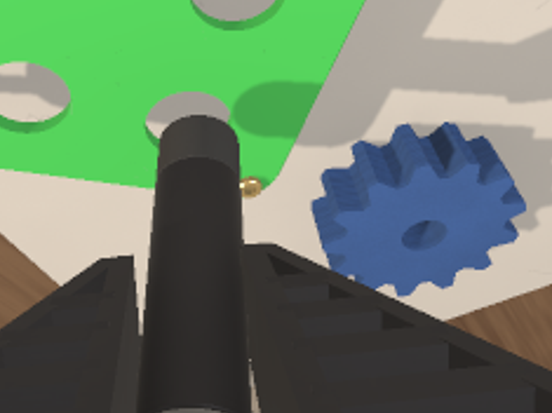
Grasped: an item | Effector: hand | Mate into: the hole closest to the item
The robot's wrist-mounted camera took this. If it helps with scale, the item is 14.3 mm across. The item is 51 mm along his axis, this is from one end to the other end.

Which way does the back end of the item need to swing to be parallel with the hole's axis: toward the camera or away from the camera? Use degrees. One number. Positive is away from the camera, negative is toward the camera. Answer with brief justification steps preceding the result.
Tip at (199, 143)
30 mm back along its center line: (195, 289)
If it were straight, that would be at (216, 289)
The difference has a component of 1.2 px toward the camera
At about 4.17 px/mm, that's 1.2 / 4.17 = 0.3 mm
Its back end leans asin(0.3 / 30) = 1° that way, so its tip points away from the camera
=> 1
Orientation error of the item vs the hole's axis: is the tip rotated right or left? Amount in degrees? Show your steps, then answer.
Tip at (199, 143)
30 mm back along its center line: (195, 289)
If it were straight, that would be at (216, 289)
The difference has a component of 20.7 px left
At about 6.99 px/mm, that's 20.7 / 6.99 = 3.0 mm
Its back end leans asin(3.0 / 30) = 6° that way, so its tip points right
=> 6 deg right
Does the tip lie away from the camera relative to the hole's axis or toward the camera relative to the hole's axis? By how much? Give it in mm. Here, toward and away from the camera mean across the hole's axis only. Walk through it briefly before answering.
Tip at (199, 143), hole at (188, 125)
Gap along the axis ≈ 10.3 mm
Pushed straight in, it lands at (194, 106)
Its miss has a component of 18.1 px toward the camera
Scale that way ≈ 3.87 px/mm
Offset = 18.1 / 3.87 = 4.7 mm
=> 4.7 mm toward
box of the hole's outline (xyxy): [145, 91, 231, 156]
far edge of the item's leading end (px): (202, 171)
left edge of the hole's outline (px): (145, 130)
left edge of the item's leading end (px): (159, 145)
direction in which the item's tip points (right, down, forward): [0.01, -0.58, 0.81]
